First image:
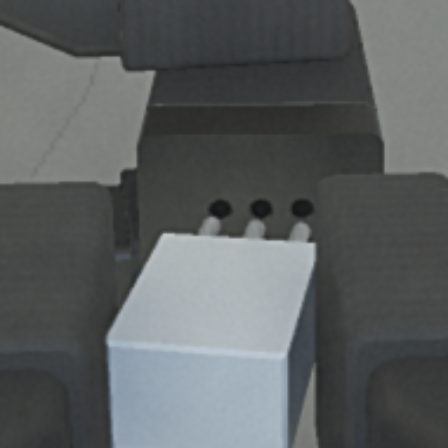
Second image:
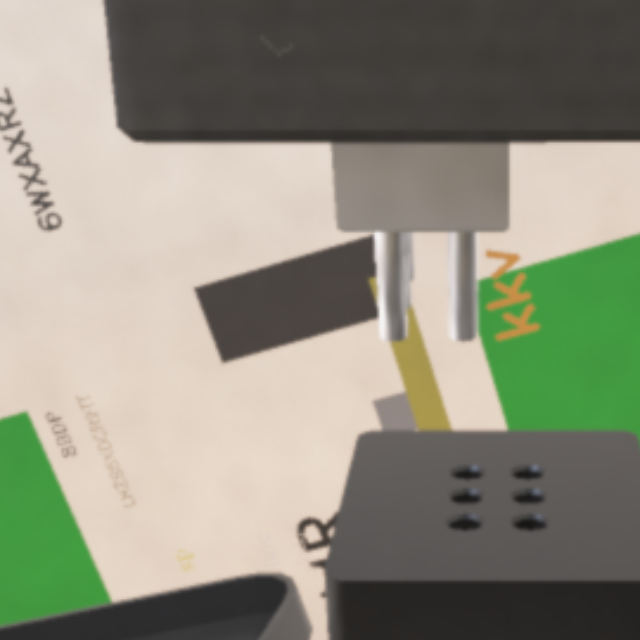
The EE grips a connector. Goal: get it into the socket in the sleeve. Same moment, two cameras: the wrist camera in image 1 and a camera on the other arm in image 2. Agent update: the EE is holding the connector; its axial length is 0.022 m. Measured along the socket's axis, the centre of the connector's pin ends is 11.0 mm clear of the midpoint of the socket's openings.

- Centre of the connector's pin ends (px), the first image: (256, 248)
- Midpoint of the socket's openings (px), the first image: (261, 229)
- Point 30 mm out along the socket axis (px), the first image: (258, 426)
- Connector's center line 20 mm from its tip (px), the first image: (203, 385)
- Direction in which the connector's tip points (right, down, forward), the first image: [0.17, -0.30, 0.94]
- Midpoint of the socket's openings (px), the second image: (497, 496)
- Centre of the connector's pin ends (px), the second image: (431, 305)
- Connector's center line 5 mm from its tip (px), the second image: (428, 214)
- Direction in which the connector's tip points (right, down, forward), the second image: [0.00, 0.81, 0.58]
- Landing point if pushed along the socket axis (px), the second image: (435, 497)
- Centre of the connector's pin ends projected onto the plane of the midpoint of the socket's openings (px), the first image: (257, 191)
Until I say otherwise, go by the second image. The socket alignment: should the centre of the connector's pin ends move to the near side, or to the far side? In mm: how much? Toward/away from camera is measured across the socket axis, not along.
Far side, 0.2 mm
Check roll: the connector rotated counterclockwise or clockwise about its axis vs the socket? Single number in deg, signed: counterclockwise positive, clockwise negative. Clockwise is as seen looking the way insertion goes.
0
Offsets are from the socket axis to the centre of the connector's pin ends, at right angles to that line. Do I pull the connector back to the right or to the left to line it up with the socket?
right
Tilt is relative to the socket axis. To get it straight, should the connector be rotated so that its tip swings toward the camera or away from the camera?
Toward the camera
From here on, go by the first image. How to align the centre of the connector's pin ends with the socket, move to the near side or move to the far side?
Far side
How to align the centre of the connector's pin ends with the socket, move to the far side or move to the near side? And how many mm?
Far side, 3.5 mm
